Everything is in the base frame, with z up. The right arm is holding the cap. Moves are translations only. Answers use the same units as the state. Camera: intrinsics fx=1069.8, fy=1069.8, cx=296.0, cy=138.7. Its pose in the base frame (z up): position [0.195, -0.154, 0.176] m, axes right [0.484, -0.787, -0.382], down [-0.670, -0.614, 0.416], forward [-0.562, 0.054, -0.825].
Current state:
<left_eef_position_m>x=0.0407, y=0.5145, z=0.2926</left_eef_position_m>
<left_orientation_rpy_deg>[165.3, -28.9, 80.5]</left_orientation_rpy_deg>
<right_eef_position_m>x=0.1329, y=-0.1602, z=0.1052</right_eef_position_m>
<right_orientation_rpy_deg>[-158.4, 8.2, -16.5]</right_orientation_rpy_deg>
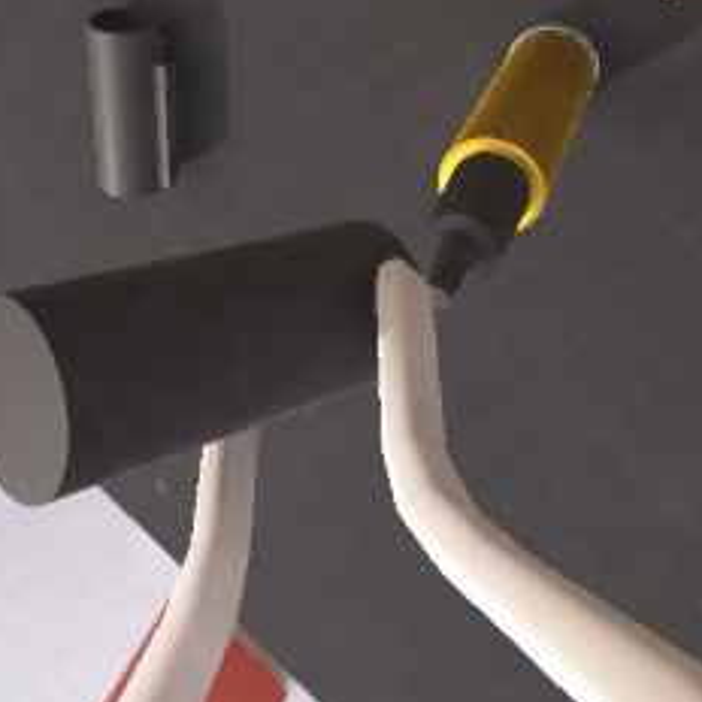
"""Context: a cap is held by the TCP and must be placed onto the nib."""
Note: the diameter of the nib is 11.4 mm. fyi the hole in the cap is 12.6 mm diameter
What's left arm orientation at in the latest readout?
[165.3, -28.9, 80.5]
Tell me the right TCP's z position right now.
0.1052 m
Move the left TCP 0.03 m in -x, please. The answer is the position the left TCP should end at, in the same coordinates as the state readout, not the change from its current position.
x=0.0107, y=0.5145, z=0.2926
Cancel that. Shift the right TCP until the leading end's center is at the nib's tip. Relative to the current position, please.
x=-0.0125, y=-0.0083, z=-0.0231
